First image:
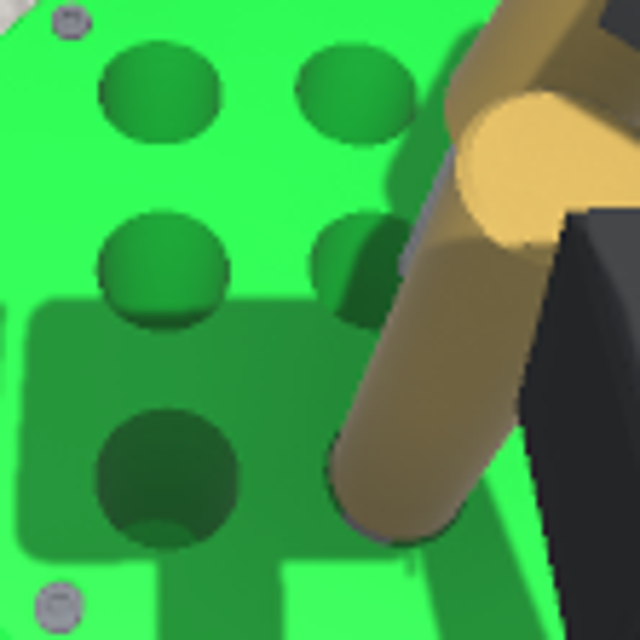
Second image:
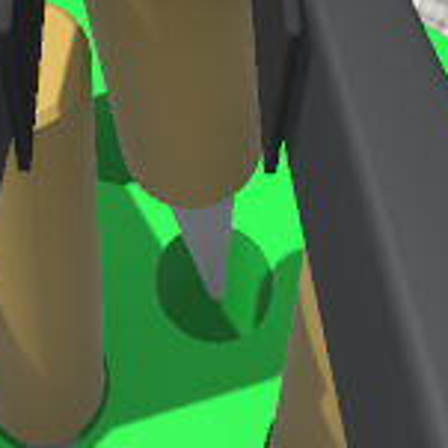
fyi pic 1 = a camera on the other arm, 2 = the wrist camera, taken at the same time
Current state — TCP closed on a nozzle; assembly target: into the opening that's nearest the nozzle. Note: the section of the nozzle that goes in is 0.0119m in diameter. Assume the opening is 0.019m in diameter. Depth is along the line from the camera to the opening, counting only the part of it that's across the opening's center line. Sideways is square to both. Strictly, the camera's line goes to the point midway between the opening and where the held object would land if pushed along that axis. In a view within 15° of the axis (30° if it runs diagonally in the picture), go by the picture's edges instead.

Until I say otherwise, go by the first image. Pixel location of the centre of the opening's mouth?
(375, 269)
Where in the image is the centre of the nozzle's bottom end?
(405, 268)
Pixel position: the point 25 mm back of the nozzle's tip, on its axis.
(455, 205)
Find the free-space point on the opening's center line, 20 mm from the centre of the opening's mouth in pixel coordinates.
(400, 200)
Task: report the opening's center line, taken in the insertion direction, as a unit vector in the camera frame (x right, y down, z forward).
[-0.04, 0.51, 0.86]
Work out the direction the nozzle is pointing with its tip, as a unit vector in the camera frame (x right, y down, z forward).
[-0.09, 0.37, 0.92]
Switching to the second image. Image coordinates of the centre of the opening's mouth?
(214, 280)
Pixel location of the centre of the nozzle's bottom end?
(216, 291)
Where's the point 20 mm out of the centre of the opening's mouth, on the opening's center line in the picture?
(219, 214)
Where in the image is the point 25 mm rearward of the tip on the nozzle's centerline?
(206, 226)
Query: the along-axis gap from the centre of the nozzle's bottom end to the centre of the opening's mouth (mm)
4.5
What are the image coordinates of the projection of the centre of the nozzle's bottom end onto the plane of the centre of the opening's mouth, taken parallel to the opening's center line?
(215, 305)
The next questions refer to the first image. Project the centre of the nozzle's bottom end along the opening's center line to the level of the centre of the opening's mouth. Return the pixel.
(400, 282)
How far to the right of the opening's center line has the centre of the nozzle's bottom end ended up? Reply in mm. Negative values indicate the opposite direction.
+3.9
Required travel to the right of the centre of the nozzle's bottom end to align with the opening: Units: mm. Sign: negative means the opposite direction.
-3.9
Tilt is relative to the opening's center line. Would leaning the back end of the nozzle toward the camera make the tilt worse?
Yes
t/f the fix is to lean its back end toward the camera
false
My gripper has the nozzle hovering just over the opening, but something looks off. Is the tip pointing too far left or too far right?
Too far left.
